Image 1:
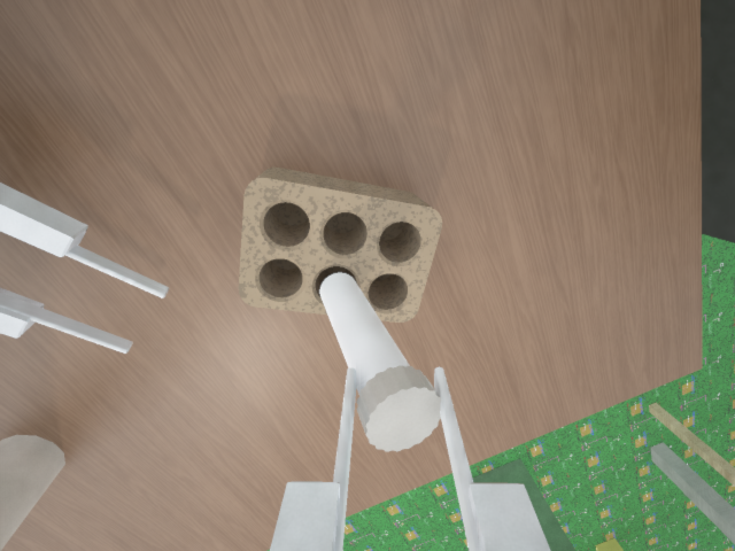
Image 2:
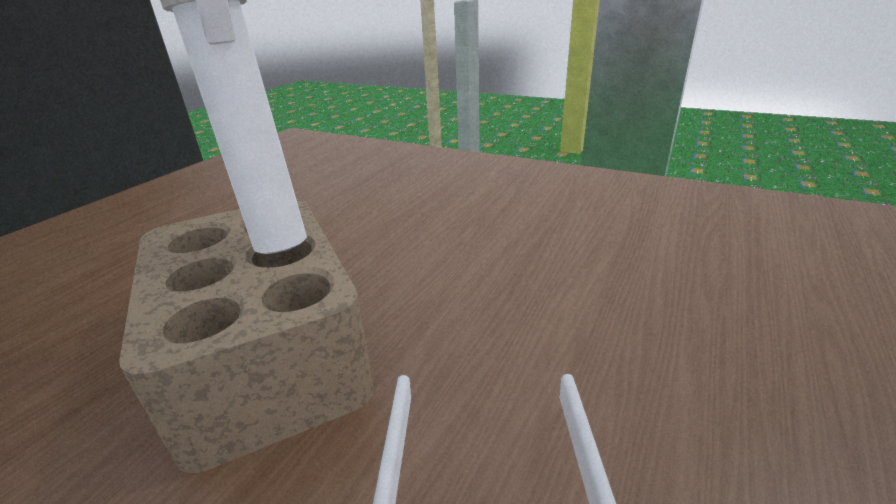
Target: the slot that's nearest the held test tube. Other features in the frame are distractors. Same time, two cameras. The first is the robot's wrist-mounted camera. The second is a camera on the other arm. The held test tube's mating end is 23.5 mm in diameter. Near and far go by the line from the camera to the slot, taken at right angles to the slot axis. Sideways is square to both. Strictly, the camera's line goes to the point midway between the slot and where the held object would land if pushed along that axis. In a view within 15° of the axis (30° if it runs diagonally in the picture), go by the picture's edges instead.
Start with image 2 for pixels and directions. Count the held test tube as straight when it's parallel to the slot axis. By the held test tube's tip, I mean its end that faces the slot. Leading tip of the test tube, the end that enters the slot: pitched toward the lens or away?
Toward the lens
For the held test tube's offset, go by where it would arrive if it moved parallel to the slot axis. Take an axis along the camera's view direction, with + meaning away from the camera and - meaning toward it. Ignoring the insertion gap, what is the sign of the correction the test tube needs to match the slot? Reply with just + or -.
-
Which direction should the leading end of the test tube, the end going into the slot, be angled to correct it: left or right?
left
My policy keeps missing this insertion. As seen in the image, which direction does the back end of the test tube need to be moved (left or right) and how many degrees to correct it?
Right, 2 degrees
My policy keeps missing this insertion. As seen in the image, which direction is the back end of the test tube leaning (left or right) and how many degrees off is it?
Left, 2 degrees
